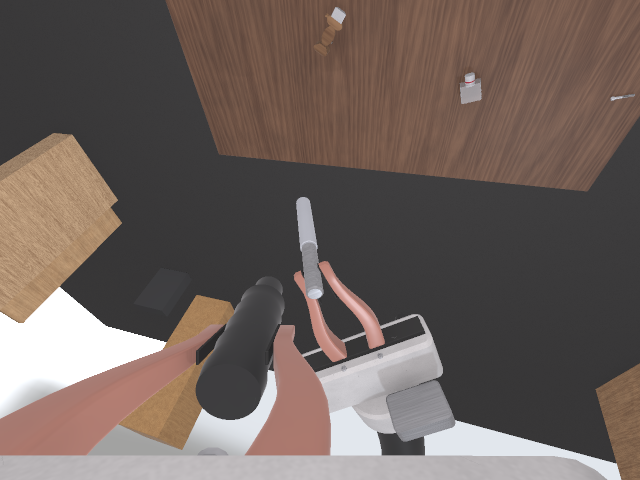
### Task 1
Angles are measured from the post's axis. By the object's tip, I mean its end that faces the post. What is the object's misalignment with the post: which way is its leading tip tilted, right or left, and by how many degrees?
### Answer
Right, 6 degrees

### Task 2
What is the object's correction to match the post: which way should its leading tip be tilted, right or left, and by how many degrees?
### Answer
Left, 6 degrees

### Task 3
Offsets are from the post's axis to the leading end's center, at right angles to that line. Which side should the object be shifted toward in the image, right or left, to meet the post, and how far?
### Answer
Right, 29 mm

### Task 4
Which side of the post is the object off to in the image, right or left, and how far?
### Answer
Left, 29 mm

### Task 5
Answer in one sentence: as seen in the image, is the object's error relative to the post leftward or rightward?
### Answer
Its error is leftward.

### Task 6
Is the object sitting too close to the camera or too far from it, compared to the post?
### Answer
Too close

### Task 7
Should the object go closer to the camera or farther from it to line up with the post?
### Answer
Farther

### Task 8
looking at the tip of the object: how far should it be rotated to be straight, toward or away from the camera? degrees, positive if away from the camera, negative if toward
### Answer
-21°
